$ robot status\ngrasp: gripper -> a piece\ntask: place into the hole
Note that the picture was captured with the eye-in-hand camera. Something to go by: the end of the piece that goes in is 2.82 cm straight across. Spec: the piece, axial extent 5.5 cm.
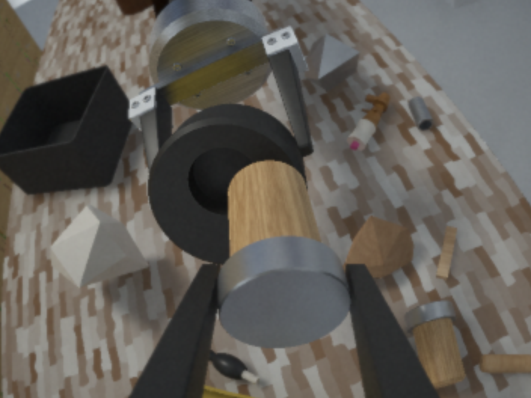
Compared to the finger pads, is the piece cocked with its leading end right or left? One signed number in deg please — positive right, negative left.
-7
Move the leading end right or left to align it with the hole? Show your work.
Leading end at (266, 190), hole at (223, 182)
Gap along the axis ≈ 11.1 mm
Pushed straight in, it lands at (267, 179)
Its miss has a component of 42.6 px right
Scale that way ≈ 2.57 px/mm
Offset = 42.6 / 2.57 = 16.6 mm
Answer: left
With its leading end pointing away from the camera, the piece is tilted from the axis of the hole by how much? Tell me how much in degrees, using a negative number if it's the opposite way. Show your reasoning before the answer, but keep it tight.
Leading end at (266, 190)
50 mm back along its center line: (283, 299)
If it were straight, that would be at (260, 267)
The difference has a component of 30.9 px farther from the camera
At about 3.07 px/mm, that's 30.9 / 3.07 = 10.1 mm
Its tail end leans asin(10.1 / 50) = 12° that way, so its leading end points closer to the camera
Answer: -12
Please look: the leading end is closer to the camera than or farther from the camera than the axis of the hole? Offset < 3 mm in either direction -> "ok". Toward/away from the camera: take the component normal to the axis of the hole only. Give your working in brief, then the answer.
Leading end at (266, 190), hole at (223, 182)
Gap along the axis ≈ 11.1 mm
Pushed straight in, it lands at (267, 179)
Its miss has a component of 12.6 px closer to the camera
Scale that way ≈ 2.38 px/mm
Offset = 12.6 / 2.38 = 5.3 mm
Answer: closer
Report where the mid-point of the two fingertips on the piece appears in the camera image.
(283, 273)
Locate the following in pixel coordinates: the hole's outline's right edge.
(258, 190)
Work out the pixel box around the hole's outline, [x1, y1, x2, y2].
[188, 147, 259, 214]
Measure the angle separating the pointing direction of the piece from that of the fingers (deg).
15
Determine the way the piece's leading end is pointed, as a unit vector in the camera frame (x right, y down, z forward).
[-0.12, -0.62, 0.77]
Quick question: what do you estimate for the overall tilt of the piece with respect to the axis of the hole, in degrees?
15
